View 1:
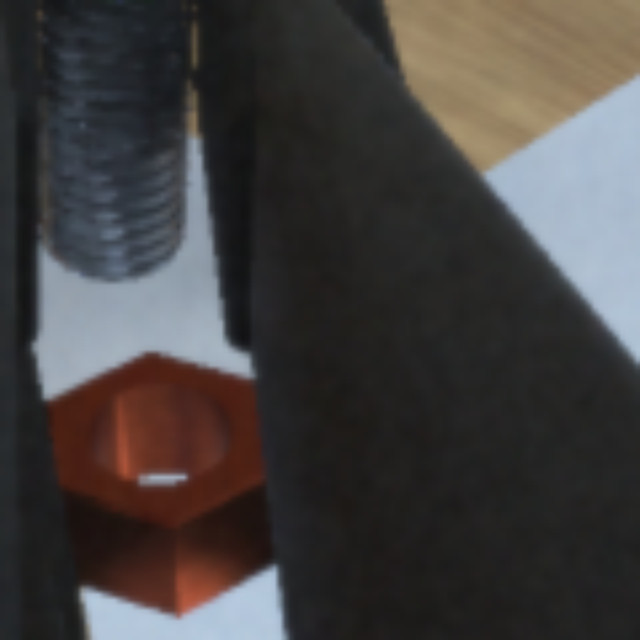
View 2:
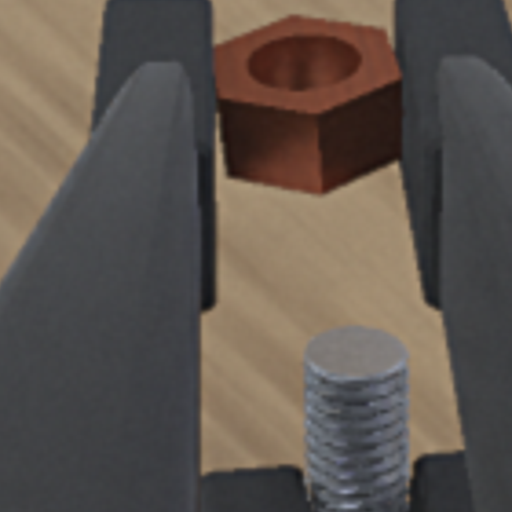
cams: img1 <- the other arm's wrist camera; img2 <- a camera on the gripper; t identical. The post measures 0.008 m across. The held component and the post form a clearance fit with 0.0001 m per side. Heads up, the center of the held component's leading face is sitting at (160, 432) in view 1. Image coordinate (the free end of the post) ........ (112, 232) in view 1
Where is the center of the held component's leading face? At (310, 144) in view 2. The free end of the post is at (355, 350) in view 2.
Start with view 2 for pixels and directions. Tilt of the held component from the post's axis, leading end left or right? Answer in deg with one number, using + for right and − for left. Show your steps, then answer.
Leading end at (310, 144)
10 mm back along its center line: (300, 21)
If it were straight, that would be at (307, 14)
The difference has a component of 6.7 px left
At about 14.16 px/mm, that's 6.7 / 14.16 = 0.5 mm
Its tail end leans asin(0.5 / 10) = 3° that way, so its leading end points right
Final answer: 3
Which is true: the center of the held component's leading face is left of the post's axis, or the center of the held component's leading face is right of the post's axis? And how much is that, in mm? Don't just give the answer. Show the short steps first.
Leading end at (310, 144), post at (355, 350)
Gap along the axis ≈ 16.4 mm
Pushed straight on, it lands at (313, 346)
Its miss has a component of 41.6 px left
Scale that way ≈ 13.5 px/mm
Offset = 41.6 / 13.5 = 3.1 mm
Final answer: Left, 3.1 mm
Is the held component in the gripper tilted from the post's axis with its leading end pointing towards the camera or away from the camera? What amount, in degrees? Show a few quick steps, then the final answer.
Leading end at (310, 144)
10 mm back along its center line: (300, 21)
If it were straight, that would be at (307, 14)
The difference has a component of 5.9 px towards the camera
At about 5.12 px/mm, that's 5.9 / 5.12 = 1.2 mm
Its tail end leans asin(1.2 / 10) = 7° that way, so its leading end points away from the camera
Final answer: Away, 7°
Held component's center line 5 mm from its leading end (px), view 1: (164, 499)
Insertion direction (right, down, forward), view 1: [-0.01, -0.84, -0.55]
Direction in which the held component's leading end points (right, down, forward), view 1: [-0.07, -0.89, -0.46]
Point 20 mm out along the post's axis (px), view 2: (352, 100)
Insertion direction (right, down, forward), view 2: [0.03, 0.96, 0.28]
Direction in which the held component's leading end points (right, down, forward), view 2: [0.09, 0.92, 0.38]
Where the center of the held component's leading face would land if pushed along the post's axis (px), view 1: (166, 218)
